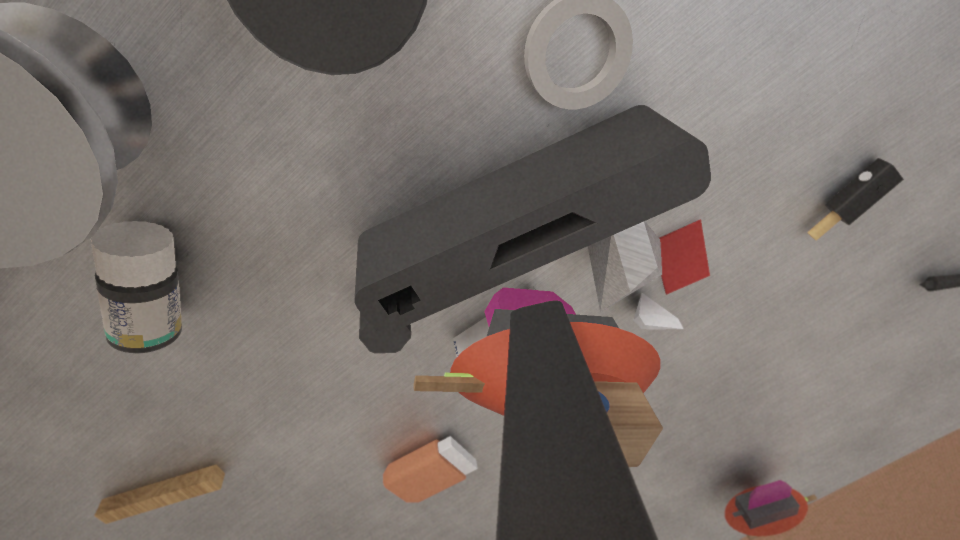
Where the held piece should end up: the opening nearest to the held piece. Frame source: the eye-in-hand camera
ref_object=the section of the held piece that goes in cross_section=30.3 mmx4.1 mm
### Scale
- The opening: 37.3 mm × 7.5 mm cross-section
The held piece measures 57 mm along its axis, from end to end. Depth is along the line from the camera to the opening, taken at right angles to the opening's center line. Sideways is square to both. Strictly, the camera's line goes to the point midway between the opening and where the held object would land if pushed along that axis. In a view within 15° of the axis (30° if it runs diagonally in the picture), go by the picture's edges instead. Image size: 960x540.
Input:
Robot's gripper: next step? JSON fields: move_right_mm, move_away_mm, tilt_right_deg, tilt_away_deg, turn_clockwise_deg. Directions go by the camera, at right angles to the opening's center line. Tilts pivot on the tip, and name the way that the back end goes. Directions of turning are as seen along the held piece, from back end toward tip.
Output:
{"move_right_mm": 10.8, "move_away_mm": -7.7, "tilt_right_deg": 0, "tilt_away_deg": 0, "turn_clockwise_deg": -35}
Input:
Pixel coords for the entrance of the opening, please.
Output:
(539, 238)
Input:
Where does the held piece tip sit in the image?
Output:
(527, 293)
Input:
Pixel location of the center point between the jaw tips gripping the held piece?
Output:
(551, 358)
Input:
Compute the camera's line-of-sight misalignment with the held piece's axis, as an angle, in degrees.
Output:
40 deg
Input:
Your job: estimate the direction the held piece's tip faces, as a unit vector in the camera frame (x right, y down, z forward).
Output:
[-0.17, -0.56, 0.81]
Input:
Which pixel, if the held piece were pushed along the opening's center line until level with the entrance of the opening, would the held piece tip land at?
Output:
(517, 269)
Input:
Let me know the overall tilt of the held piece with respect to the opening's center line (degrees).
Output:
0 deg
